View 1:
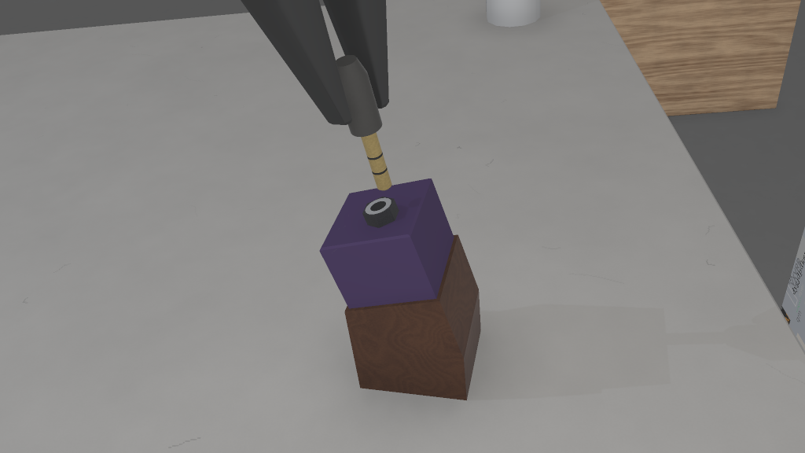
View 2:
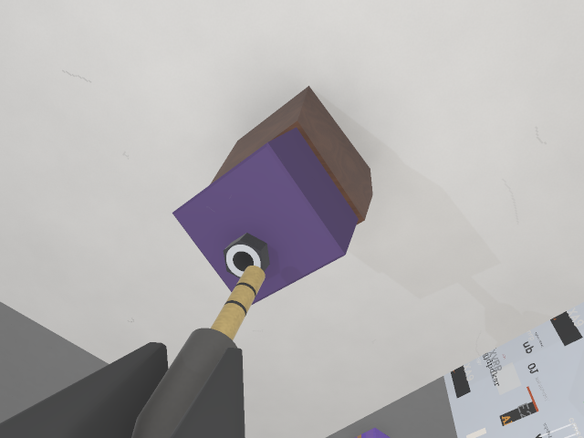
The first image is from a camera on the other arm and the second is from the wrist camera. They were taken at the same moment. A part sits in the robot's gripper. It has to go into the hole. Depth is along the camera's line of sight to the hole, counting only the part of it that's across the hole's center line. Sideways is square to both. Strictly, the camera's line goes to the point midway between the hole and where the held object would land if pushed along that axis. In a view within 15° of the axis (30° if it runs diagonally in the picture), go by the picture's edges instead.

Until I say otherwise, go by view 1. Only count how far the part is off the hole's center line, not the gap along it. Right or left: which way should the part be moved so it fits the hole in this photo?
left
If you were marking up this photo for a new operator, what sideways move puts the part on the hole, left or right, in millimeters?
Left, 6 mm
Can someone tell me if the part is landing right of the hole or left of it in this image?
It's landing right of it.
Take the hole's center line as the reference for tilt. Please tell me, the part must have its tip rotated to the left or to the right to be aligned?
To the right.
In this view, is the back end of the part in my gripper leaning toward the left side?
No
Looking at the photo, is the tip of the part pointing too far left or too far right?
It's pointing too far left.
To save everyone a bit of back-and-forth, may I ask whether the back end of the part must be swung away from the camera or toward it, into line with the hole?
Away
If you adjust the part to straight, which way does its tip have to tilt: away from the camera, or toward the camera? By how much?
Toward the camera, 9 degrees
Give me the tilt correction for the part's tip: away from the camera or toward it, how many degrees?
Toward the camera, 9°
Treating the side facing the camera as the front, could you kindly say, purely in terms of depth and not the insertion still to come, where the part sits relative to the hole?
Behind it
